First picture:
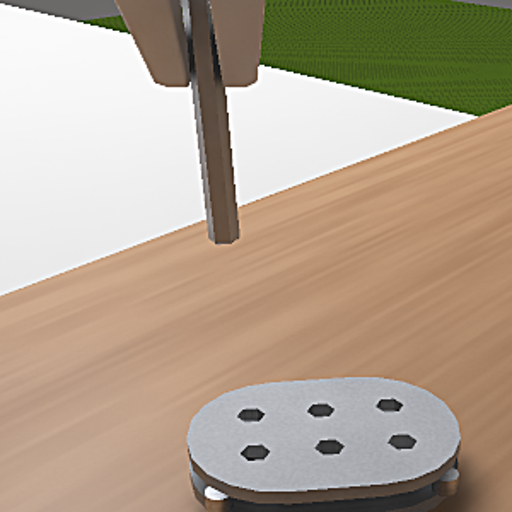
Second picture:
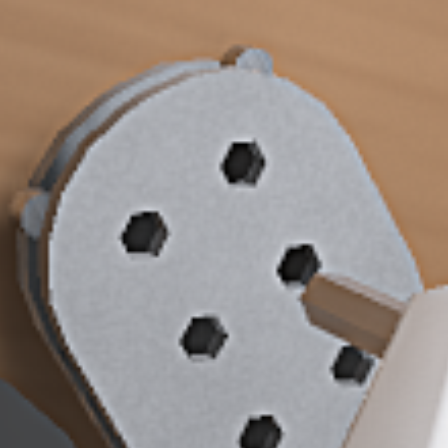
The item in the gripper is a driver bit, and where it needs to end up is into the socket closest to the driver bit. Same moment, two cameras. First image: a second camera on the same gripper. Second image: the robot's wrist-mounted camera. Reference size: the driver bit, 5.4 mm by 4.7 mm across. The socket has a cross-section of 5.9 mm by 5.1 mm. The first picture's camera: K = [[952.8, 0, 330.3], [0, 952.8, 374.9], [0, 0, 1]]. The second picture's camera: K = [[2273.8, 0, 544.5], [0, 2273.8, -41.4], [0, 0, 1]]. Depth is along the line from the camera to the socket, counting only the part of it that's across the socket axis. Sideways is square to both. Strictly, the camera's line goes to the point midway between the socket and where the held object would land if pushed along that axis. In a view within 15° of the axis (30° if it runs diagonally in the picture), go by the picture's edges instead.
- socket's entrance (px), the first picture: (255, 452)
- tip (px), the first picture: (224, 239)
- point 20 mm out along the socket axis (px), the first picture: (251, 362)
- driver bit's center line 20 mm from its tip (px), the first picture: (212, 123)
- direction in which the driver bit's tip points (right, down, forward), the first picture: [0.04, 0.85, 0.53]
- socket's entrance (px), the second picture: (144, 235)
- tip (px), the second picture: (323, 297)
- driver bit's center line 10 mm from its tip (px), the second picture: (372, 320)
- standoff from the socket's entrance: 44.0 mm
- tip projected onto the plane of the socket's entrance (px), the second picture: (131, 208)
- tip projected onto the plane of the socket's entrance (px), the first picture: (237, 453)

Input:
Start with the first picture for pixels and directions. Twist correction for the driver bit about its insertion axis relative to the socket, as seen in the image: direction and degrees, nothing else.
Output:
counterclockwise 8°

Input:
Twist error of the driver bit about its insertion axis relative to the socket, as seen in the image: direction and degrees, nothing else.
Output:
clockwise 8°

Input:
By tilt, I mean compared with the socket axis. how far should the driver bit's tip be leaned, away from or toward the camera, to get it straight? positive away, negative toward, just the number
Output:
-2°

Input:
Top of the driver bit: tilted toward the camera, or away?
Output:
Toward

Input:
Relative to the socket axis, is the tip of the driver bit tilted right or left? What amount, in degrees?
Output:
2° right

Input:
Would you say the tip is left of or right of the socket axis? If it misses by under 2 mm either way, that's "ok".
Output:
left

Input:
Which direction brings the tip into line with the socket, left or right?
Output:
right
